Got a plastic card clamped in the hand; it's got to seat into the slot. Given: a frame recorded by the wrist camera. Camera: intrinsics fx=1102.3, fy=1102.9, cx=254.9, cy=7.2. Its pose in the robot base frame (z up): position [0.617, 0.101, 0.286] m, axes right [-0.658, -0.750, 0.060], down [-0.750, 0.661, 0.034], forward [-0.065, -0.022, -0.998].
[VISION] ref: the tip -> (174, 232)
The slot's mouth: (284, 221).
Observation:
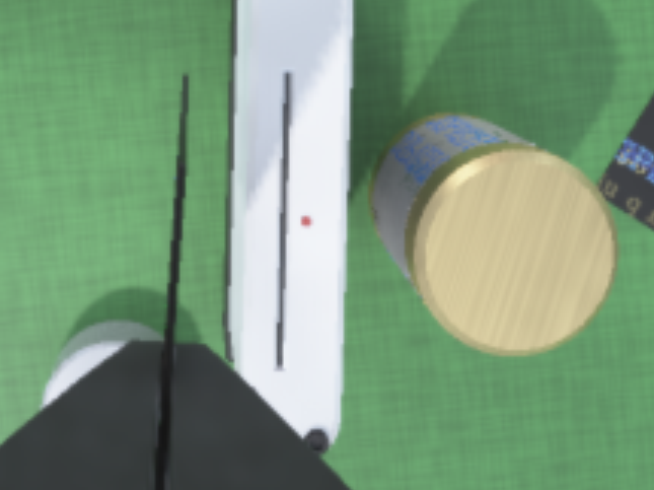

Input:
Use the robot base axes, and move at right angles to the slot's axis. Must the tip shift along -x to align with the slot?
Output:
Yes
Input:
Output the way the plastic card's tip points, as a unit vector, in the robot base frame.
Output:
[0.00, 0.00, -1.00]
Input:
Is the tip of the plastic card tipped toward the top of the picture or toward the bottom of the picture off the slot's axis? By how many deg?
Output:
0°
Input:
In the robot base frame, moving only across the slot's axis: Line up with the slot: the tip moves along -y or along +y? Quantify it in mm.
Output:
14.1 mm -y
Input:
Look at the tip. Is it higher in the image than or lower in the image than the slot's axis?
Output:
Higher
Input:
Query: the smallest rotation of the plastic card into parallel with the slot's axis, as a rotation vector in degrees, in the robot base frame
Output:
[0, 0, 0]
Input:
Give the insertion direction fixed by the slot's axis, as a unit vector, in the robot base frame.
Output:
[0.00, 0.00, -1.00]
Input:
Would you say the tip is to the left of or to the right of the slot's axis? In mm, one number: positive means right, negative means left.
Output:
-19.8
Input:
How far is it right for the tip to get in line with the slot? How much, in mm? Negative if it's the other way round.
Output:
19.8
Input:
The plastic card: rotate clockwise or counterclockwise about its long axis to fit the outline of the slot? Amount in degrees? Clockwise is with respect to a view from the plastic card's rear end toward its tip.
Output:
3° counterclockwise
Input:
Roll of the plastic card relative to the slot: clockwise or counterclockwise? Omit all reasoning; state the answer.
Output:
Clockwise
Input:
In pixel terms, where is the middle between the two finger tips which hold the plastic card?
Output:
(165, 388)
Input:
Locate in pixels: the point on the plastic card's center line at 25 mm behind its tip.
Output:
(171, 273)
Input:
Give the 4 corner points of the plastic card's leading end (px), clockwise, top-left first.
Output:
(182, 82), (187, 83), (166, 381), (160, 381)
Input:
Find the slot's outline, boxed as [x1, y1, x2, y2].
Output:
[276, 78, 291, 362]
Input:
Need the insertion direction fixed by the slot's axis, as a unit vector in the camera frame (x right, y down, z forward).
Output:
[-0.06, -0.03, 1.00]
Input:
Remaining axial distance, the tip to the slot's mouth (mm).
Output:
Can't tell exactly from nearly end-on: roughly 5 to 27 mm. A look from the side would settle it.
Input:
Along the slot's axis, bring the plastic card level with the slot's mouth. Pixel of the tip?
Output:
(175, 216)
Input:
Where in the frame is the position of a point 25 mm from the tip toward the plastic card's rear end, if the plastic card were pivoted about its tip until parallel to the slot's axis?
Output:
(171, 273)
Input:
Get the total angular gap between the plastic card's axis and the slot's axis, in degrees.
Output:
0
